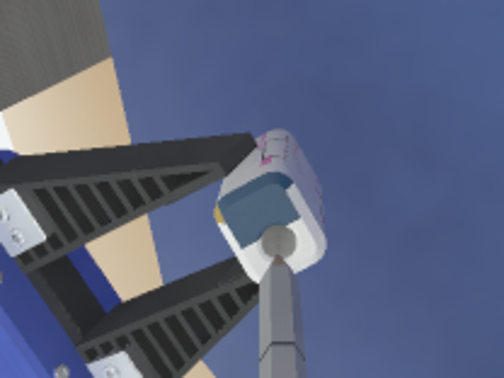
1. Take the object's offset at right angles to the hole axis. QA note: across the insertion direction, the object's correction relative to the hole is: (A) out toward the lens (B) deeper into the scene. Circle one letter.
B

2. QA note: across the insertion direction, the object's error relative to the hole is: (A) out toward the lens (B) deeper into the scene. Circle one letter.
A

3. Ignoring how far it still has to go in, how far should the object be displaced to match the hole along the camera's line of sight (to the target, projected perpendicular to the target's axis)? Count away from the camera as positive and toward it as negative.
+2 mm

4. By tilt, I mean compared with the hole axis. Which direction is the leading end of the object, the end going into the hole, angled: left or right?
left

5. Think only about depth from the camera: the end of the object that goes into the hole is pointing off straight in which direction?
Toward the camera

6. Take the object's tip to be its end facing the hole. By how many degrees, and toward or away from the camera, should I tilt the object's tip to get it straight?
5 degrees, away from the camera.
